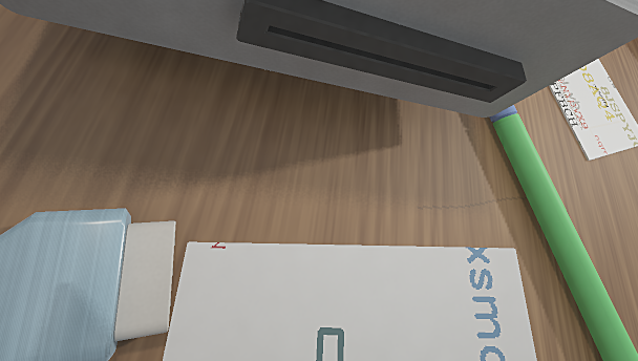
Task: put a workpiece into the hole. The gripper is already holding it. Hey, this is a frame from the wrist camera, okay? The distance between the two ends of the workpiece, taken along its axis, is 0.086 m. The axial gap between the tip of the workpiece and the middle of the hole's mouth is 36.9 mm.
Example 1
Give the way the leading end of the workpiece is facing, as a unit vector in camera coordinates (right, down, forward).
[0.02, -0.89, 0.45]
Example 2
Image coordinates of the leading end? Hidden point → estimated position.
x=350, y=245
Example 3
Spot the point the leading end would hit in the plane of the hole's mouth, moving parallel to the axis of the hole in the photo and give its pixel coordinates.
x=348, y=61
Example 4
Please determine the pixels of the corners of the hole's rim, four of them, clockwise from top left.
x=272, y=27, x=493, y=87, x=488, y=90, x=270, y=33
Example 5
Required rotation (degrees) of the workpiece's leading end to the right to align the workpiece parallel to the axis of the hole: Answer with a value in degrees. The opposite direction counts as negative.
-1
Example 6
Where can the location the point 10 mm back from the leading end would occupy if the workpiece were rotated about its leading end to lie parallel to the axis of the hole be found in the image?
x=351, y=314
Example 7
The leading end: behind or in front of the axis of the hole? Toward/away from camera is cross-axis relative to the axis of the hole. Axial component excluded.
in front
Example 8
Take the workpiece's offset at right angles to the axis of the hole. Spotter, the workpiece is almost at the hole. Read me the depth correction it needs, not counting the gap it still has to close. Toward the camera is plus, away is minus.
-1.7 mm
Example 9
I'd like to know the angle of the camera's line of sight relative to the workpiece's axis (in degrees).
84 degrees
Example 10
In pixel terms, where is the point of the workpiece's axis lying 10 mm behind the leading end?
x=350, y=314
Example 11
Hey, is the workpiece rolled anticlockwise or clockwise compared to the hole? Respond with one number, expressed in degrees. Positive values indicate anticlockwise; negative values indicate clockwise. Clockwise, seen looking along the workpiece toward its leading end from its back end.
23
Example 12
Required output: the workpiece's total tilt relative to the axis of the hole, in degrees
1 degree
